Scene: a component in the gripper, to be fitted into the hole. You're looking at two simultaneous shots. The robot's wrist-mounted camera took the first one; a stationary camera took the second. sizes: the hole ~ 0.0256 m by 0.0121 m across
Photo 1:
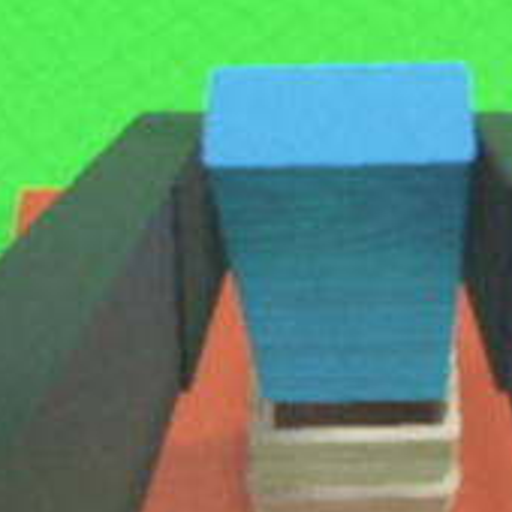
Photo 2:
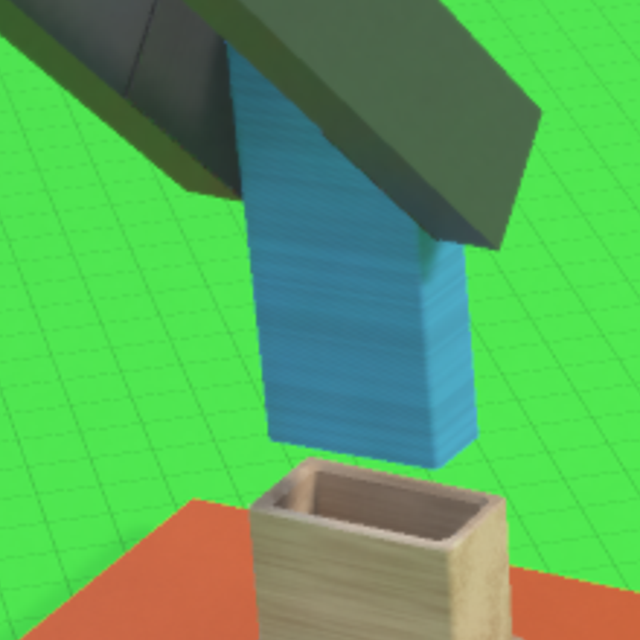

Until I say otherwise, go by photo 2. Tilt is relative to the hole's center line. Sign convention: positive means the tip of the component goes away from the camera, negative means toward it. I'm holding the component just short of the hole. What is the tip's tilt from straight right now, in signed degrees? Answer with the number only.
-2

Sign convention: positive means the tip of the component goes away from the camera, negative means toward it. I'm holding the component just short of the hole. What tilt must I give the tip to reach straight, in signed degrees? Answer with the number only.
2
